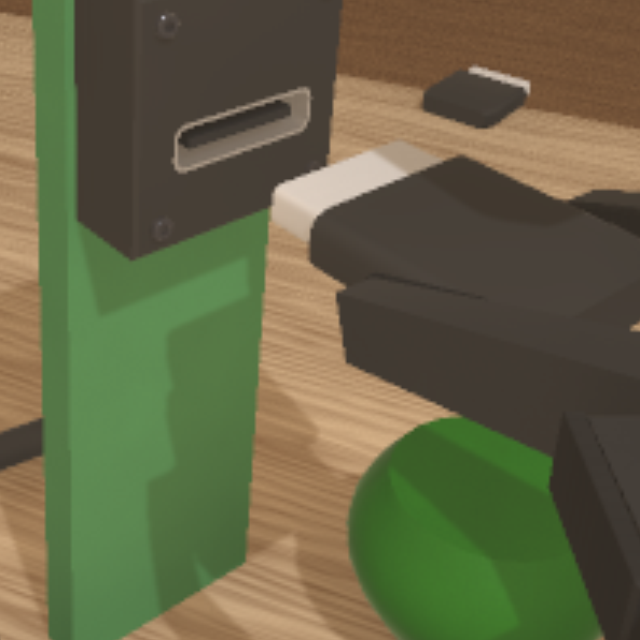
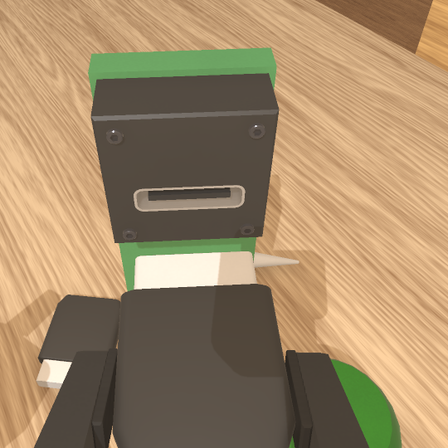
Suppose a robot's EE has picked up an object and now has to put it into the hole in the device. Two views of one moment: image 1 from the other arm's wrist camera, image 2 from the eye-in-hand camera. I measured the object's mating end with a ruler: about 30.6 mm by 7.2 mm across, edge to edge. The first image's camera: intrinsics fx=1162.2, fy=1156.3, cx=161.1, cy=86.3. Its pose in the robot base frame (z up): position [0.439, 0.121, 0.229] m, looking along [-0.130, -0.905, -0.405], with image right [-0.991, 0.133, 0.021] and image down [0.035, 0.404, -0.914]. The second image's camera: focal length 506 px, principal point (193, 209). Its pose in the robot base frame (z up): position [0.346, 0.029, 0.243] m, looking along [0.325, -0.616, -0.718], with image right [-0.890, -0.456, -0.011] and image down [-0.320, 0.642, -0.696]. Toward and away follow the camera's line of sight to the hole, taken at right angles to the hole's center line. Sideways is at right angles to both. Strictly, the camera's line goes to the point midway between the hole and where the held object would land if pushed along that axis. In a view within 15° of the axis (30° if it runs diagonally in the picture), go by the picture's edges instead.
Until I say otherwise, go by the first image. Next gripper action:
It's lined up and straight, so push it straight in.
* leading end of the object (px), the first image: (339, 179)
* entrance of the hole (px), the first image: (245, 128)
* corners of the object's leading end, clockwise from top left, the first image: (272, 186), (403, 137), (399, 173), (269, 225)
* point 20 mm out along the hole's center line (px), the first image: (323, 170)
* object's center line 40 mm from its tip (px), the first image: (541, 288)
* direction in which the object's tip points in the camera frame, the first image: [-0.61, -0.33, 0.72]
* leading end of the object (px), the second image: (193, 261)
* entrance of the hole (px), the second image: (189, 198)
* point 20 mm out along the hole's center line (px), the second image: (192, 250)
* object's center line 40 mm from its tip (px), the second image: (203, 412)
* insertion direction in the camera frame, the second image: [-0.05, -0.72, 0.70]
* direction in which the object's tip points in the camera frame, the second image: [-0.05, -0.72, 0.70]
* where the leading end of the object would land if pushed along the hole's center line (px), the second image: (190, 198)
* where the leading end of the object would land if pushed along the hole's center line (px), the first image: (245, 129)
